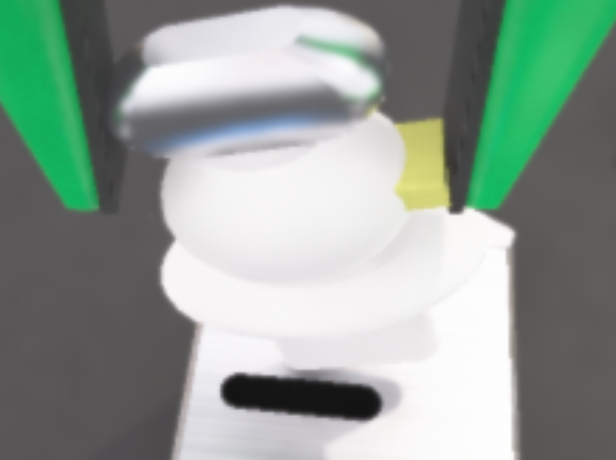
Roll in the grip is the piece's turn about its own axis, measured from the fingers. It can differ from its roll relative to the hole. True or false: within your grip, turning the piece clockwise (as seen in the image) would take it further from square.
True
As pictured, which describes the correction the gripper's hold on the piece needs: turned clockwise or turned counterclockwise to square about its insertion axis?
It needs to be turned counterclockwise.
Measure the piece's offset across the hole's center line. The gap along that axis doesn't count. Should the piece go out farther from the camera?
No
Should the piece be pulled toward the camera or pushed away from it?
pulled
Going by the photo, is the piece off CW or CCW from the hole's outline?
It's off 3° CCW.
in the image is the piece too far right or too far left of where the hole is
too far right
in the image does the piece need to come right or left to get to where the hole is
left
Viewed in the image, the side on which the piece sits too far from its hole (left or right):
Right
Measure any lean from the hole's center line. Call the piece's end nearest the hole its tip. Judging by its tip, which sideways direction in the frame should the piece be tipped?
Left
